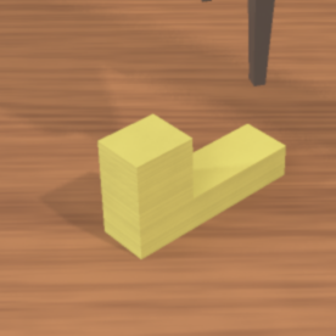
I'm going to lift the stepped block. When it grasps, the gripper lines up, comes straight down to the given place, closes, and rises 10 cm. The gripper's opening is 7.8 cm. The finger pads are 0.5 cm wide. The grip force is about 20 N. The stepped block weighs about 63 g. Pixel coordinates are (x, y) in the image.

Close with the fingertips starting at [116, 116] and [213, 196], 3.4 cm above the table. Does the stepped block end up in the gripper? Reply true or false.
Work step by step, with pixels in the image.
Way in: clear.
The fingers overlap it by 1.7 cm from their tips.
Width at the pads: 2.6 cm
Once gripped, the pads press on it head-on.
Weight: about 63 g
Center of mass: [178, 180], 0.5 cm horizontally from the middle of where it's gripped
The pads can hold that.
Answer: true
